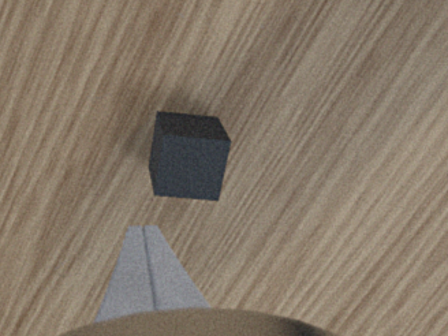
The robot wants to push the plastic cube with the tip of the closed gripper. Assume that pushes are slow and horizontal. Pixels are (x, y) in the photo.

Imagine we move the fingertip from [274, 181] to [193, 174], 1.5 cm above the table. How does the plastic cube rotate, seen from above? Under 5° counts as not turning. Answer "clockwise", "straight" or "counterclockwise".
clockwise
